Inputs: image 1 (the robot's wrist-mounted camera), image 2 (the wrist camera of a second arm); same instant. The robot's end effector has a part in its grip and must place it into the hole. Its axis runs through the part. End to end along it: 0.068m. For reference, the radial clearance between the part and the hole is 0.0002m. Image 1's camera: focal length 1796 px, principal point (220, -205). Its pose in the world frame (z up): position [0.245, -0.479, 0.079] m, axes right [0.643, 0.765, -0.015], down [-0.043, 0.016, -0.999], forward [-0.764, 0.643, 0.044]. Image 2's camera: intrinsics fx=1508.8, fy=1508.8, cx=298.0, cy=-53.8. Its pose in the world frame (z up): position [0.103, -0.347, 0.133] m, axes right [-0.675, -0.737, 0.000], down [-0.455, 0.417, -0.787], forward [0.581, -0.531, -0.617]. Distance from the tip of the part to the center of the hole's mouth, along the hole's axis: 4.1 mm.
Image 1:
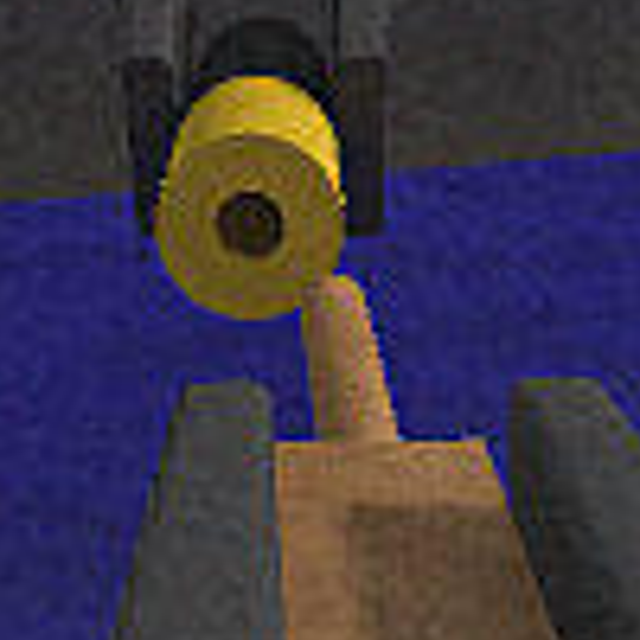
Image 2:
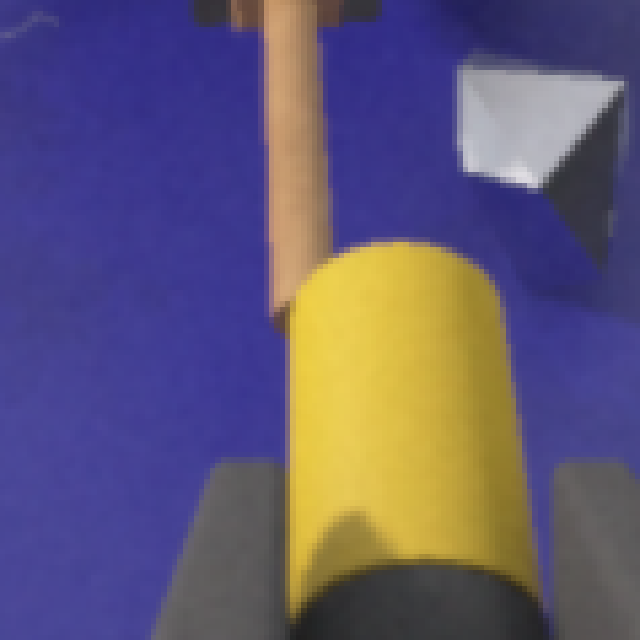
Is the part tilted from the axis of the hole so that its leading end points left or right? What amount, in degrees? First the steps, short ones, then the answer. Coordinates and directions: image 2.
Leading end at (305, 320)
30 mm back along its center line: (292, 47)
If it were straight, that would be at (304, 51)
The difference has a component of 12.0 px left
At about 11.7 px/mm, that's 12.0 / 11.7 = 1.0 mm
Its tail end leans asin(1.0 / 30) = 2° that way, so its leading end points right
Answer: 2 deg right
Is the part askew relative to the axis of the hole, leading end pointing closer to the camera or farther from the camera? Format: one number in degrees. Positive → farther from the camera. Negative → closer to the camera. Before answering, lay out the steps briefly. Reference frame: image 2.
Leading end at (305, 320)
30 mm back along its center line: (292, 47)
If it were straight, that would be at (304, 51)
The difference has a component of 4.6 px closer to the camera
At about 9.26 px/mm, that's 4.6 / 9.26 = 0.5 mm
Its tail end leans asin(0.5 / 30) = 1° that way, so its leading end points farther from the camera
Answer: 1
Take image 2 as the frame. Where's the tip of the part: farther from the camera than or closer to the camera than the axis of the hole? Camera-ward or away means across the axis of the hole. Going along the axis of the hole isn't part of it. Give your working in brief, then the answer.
Image 2: leading end at (305, 320), hole at (396, 318)
Image 1: leading end at (332, 307), hole at (249, 226)
Let g be the gap along the axis, d the offset away from image 2's camera, and s the offset to the right in image 2
s ≈ -6.1 mm
In image 2 it looks 0.2 mm out along the axis: 0.74 g - 0.67 d - 0.03 s = 0.2
In image 1 it looks 4.9 mm out along the axis: 0.26 g + 0.96 d + 0.06 s = 4.9
Solving: g = 4.0 mm, d = 4.4 mm
Answer: farther
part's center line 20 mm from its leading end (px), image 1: (351, 407)
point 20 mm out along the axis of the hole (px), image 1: (241, 313)
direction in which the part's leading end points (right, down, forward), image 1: [0.01, -0.01, 1.00]
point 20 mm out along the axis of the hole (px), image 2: (382, 117)
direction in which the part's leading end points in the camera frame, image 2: [0.03, 0.57, -0.82]
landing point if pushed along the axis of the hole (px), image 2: (305, 366)
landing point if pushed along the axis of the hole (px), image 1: (331, 289)
